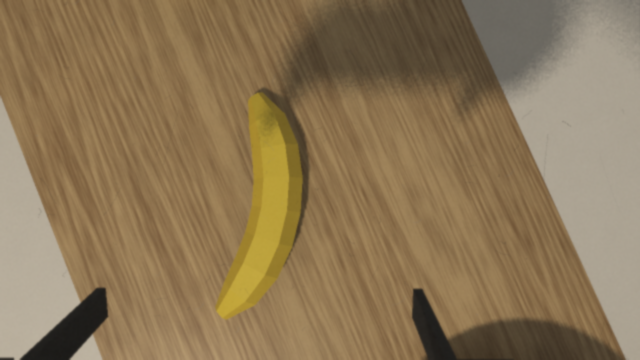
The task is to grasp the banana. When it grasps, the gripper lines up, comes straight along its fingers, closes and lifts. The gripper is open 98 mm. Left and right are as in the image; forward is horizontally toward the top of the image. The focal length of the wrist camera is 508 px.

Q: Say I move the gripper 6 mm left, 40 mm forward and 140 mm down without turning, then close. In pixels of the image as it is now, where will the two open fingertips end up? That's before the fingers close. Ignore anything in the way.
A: (196, 195) and (358, 196)

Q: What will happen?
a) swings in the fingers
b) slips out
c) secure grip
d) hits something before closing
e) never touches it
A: c

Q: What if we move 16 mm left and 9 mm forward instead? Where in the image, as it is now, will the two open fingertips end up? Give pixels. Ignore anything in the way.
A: (59, 273) and (361, 274)

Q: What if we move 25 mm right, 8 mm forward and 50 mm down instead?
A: (216, 262) and (448, 262)

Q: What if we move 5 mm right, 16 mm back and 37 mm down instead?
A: (159, 328) and (408, 328)

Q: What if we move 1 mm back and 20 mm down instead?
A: (131, 293) and (401, 294)

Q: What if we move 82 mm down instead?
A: (178, 272) and (381, 273)

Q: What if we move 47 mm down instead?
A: (155, 282) and (391, 283)
